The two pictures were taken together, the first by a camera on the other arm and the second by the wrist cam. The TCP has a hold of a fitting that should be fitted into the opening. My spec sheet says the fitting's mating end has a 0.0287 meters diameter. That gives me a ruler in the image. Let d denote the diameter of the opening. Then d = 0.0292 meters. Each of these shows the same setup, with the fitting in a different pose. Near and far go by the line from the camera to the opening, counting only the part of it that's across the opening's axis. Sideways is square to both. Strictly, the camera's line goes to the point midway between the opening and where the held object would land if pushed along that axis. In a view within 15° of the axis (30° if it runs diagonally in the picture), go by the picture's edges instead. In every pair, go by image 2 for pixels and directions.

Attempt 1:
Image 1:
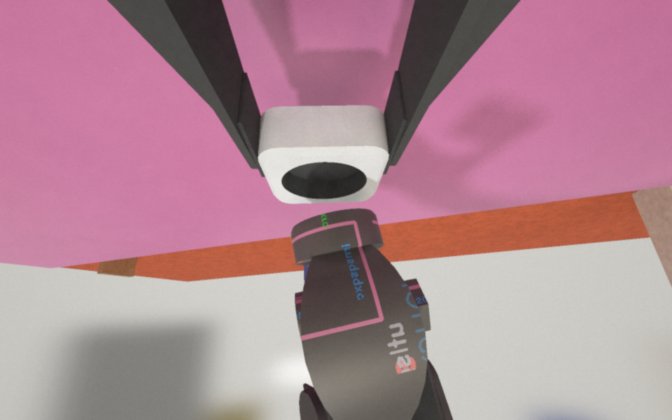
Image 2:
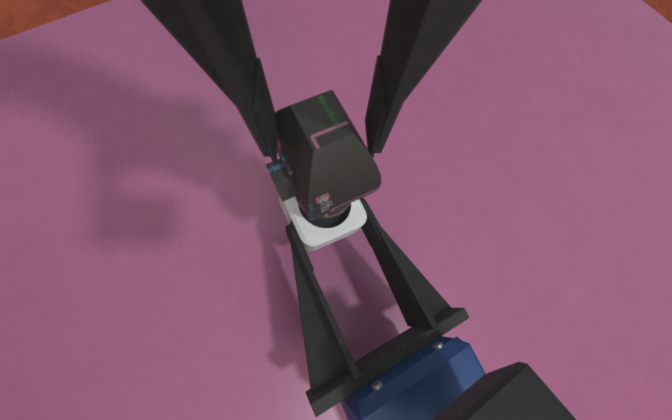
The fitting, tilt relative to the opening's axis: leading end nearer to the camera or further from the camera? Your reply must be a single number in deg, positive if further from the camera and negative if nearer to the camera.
5
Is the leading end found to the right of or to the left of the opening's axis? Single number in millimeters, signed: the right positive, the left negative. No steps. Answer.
-2.6
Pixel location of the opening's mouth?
(325, 202)
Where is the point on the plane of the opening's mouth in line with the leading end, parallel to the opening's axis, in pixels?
(319, 201)

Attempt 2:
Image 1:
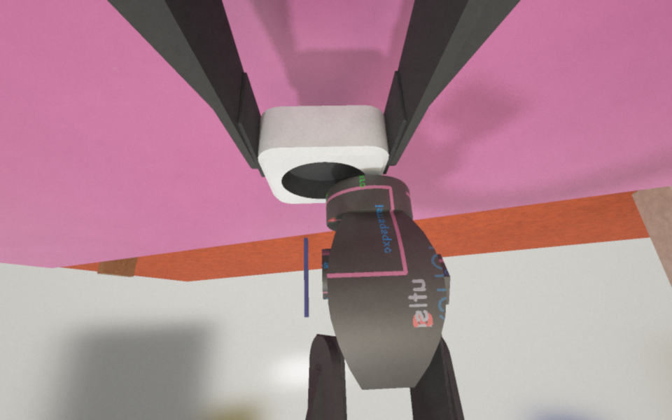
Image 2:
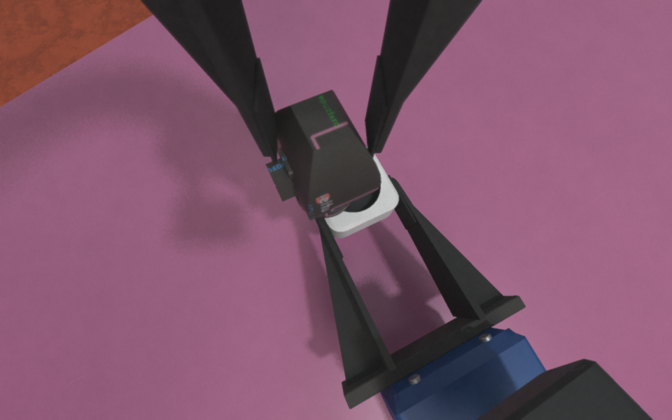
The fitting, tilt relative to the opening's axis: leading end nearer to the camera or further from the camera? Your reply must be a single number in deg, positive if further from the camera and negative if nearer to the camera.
0
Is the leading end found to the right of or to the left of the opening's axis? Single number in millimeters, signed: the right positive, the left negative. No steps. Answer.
-13.6
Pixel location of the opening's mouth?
(352, 185)
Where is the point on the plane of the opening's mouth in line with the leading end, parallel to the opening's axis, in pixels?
(324, 193)

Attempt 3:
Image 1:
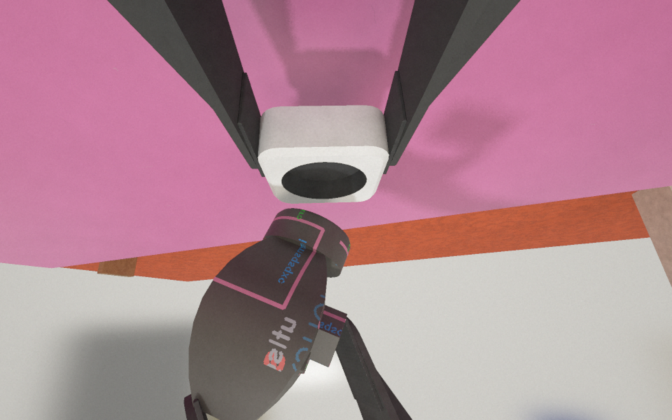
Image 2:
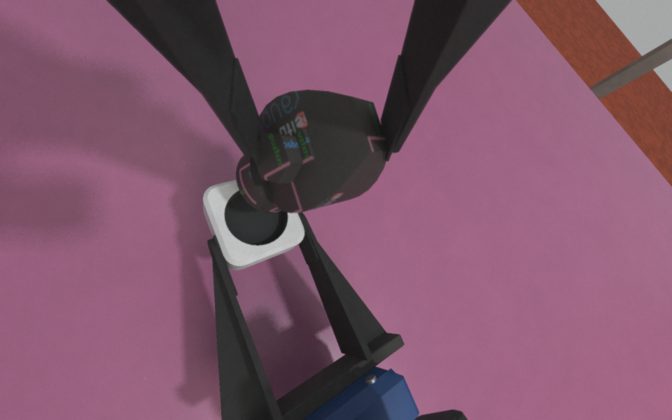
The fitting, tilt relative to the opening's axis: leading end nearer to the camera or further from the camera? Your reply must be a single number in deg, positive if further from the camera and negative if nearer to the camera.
-10
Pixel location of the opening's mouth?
(257, 215)
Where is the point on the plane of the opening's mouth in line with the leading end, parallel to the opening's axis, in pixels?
(258, 194)

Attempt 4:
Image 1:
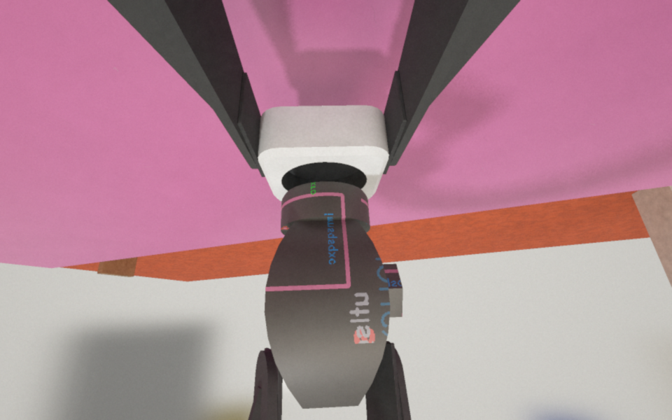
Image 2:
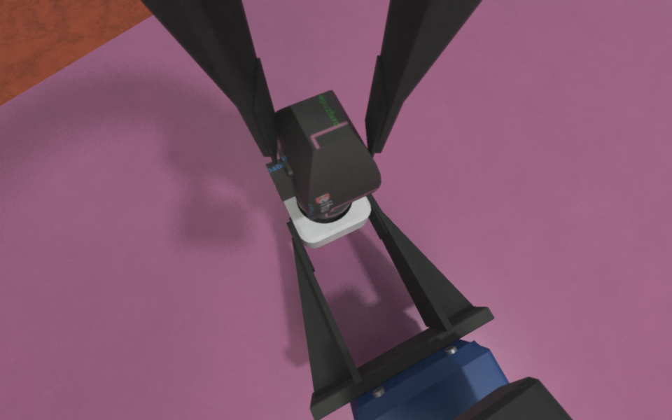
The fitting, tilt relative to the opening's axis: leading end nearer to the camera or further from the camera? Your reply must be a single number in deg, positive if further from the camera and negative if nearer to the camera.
0
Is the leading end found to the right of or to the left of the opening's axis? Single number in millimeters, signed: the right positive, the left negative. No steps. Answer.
0.0
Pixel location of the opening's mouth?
(324, 196)
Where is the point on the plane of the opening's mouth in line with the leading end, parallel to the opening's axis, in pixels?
(324, 196)
